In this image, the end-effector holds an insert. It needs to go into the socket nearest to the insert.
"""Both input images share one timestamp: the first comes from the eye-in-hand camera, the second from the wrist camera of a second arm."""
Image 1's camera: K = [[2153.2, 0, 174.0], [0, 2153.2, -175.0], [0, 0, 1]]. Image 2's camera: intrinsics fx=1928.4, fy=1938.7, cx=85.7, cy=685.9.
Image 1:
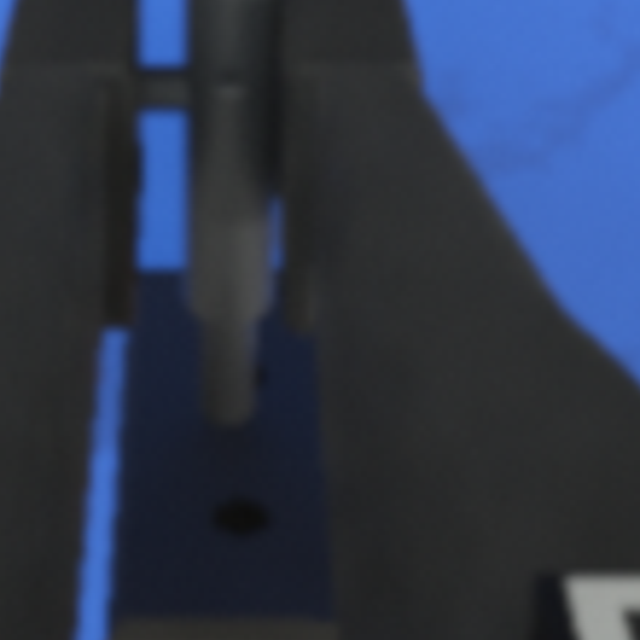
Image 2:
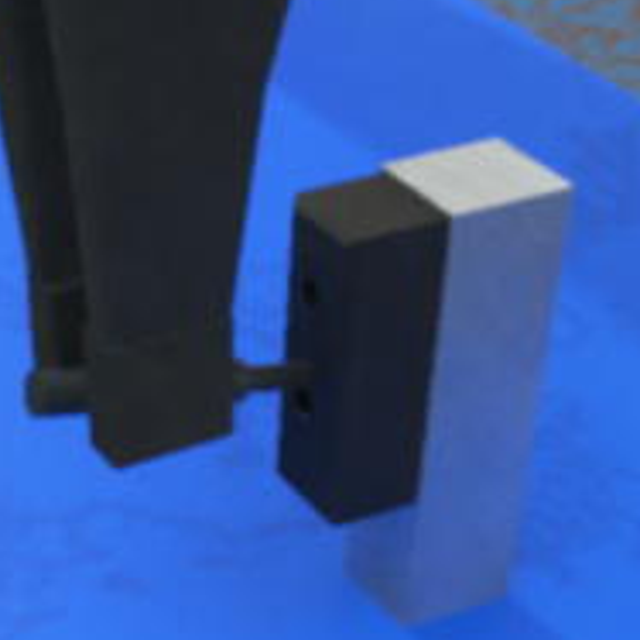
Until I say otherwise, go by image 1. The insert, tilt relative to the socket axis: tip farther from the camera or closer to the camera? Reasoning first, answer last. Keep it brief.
Tip at (227, 406)
30 mm back along its center line: (229, 105)
If it were straight, that would be at (228, 64)
The difference has a component of 34.5 px closer to the camera
At about 6.13 px/mm, that's 34.5 / 6.13 = 5.6 mm
Its tail end leans asin(5.6 / 30) = 11° that way, so its tip points farther from the camera
Final answer: Farther

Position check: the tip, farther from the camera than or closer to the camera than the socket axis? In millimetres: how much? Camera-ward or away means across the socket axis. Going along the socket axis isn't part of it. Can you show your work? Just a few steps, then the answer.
Image 1: tip at (227, 406), socket at (237, 374)
Image 2: tip at (305, 374), socket at (303, 401)
Let g be the gap along the axis, d the offset away from image 1's camera, and s the offset to the right in image 1
s ≈ -0.8 mm
In image 1 it looks -2.5 mm out along the axis: 0.83 g + 0.56 d = -2.5
In image 2 it looks -3.7 mm across the axis (down is positive): 0.81 d - 0.59 s = -3.7
Solving: g = 0.5 mm, d = -5.2 mm
Final answer: 5.2 mm closer
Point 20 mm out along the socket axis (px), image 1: (239, 156)
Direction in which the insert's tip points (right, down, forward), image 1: [0.01, 0.86, 0.51]
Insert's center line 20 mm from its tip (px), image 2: (190, 383)
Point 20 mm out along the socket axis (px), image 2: (187, 432)
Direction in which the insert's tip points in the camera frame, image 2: [0.89, -0.13, 0.45]
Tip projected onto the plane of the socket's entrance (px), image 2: (308, 374)
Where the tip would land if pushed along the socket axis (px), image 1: (227, 412)

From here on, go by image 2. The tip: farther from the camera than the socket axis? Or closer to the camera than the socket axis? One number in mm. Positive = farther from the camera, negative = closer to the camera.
-3.7

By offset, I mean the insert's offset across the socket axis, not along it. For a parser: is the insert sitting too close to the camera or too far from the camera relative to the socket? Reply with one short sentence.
It is too close to the camera.
